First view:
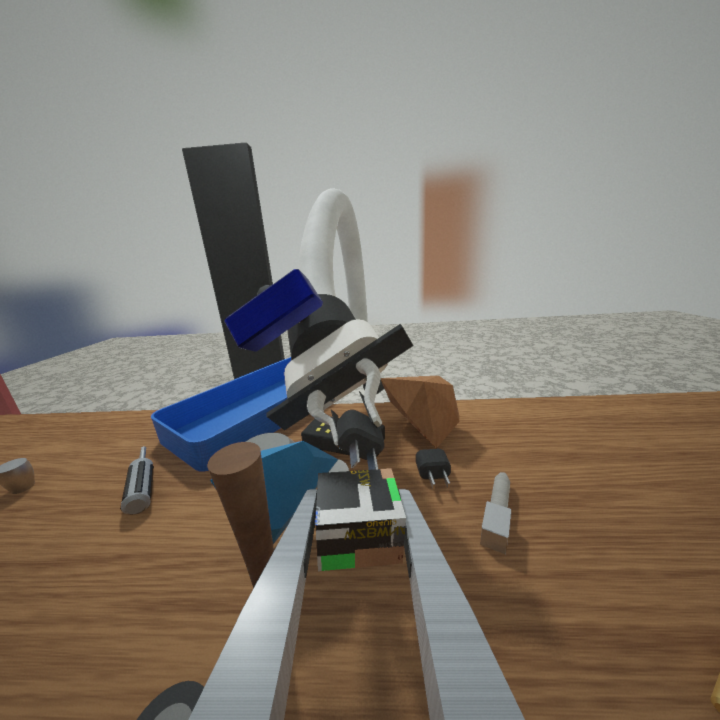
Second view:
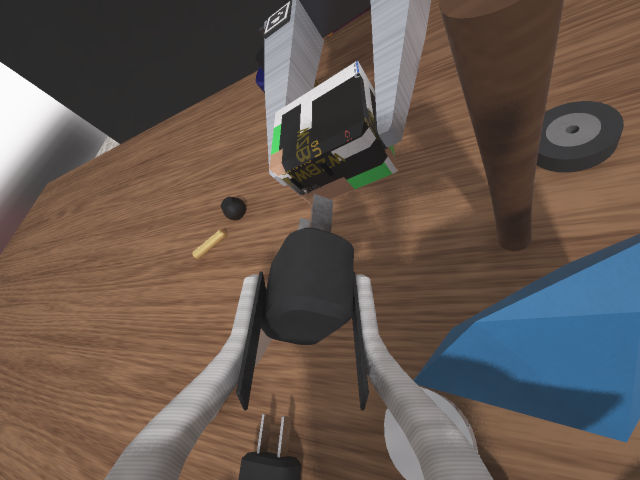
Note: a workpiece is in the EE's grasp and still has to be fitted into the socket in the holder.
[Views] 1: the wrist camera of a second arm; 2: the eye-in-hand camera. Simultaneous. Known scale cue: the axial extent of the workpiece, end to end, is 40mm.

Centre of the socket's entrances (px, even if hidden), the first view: [367, 481]
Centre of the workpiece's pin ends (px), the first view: [364, 468]
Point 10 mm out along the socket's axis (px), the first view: [365, 468]
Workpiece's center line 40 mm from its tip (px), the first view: [358, 423]
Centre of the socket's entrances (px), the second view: [312, 176]
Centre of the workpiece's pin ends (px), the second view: [315, 209]
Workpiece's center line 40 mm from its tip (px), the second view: [302, 329]
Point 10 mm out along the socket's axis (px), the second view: [311, 200]
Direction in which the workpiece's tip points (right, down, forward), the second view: [0.08, -0.81, 0.58]
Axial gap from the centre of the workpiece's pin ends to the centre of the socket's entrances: 12.4 mm
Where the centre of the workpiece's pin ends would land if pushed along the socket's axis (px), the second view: [315, 180]
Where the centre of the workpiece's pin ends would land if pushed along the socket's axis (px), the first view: [367, 485]
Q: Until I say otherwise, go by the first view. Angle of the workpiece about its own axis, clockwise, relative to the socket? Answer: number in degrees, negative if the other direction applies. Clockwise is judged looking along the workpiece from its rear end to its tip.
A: -33
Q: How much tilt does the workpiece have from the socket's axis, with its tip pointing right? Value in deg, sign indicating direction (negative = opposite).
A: -1
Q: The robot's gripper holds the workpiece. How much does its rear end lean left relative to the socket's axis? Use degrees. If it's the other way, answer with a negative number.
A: -1
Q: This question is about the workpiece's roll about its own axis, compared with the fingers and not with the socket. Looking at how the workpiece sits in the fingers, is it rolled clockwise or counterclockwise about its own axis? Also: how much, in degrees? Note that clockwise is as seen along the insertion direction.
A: Clockwise, 23°
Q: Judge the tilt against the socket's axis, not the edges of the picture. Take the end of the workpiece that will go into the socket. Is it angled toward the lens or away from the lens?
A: Away from the lens
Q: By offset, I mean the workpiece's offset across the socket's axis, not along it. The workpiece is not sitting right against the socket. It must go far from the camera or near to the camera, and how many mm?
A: Near to the camera, by 2.3 mm.
